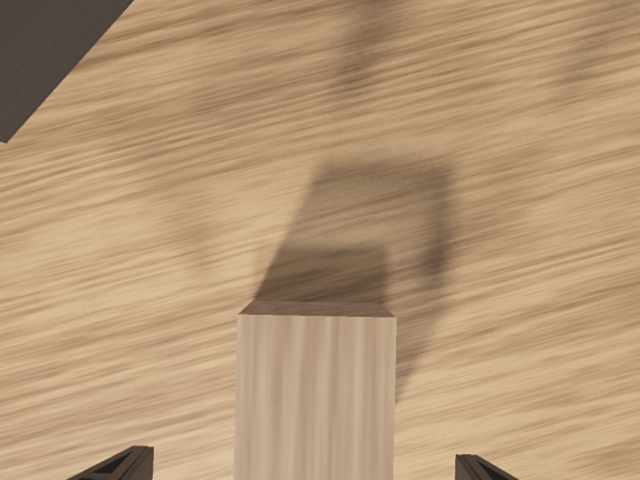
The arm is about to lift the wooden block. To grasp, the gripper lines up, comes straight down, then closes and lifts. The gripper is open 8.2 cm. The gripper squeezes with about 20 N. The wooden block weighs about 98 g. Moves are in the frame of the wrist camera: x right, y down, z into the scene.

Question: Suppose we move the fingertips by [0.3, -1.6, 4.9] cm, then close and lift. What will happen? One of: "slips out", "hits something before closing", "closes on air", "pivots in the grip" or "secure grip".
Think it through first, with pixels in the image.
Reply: Open fingertips: [205, 361] and [428, 367]
Their height above the table: 4.0 cm
Way in: clear.
The fingers overlap it by 0.7 cm from their tips.
Width at the pads: 5.6 cm
Once gripped, the pads press on it head-on.
Weight: about 98 g
Center of mass: [314, 385], 1.2 cm horizontally from the middle of where it's gripped
The pads can hold that.
Answer: secure grip

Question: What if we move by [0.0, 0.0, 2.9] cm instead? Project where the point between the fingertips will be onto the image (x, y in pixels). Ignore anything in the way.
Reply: [307, 427]

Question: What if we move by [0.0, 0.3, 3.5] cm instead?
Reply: [307, 429]
